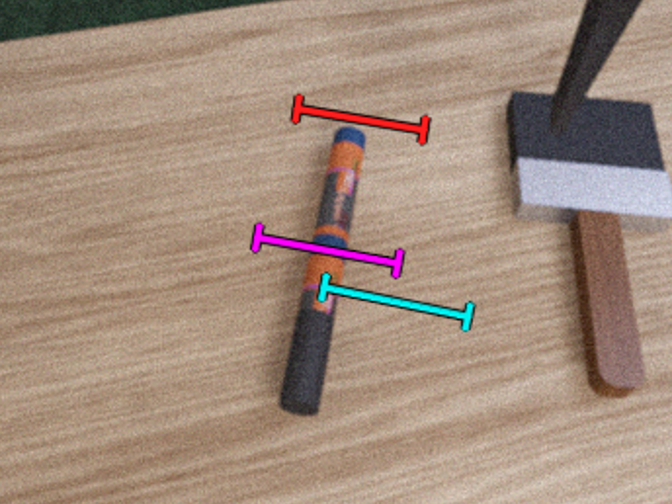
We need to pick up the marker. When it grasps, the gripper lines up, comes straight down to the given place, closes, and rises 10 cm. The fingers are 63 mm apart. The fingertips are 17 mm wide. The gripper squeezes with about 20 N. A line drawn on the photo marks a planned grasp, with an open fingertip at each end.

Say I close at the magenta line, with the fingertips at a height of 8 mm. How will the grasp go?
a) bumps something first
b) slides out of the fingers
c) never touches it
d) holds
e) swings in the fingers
d
